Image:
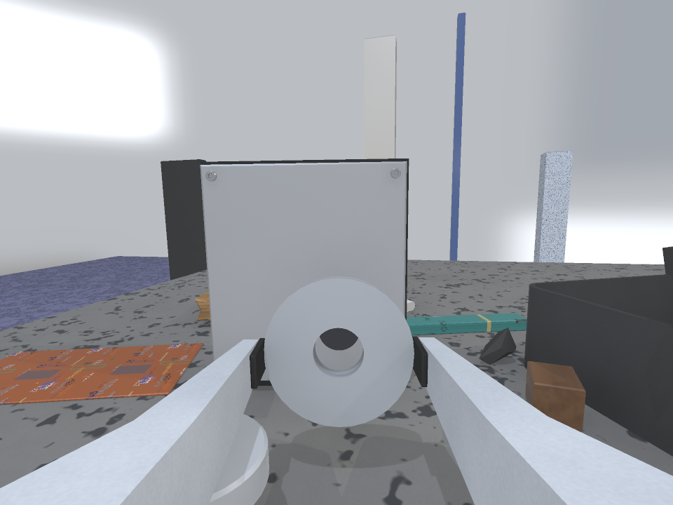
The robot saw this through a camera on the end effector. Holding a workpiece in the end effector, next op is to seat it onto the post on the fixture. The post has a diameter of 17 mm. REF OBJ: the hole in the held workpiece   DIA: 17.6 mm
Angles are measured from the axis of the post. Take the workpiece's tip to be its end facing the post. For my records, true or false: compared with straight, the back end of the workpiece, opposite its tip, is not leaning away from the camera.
True
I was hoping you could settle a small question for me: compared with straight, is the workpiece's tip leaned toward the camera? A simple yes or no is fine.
No
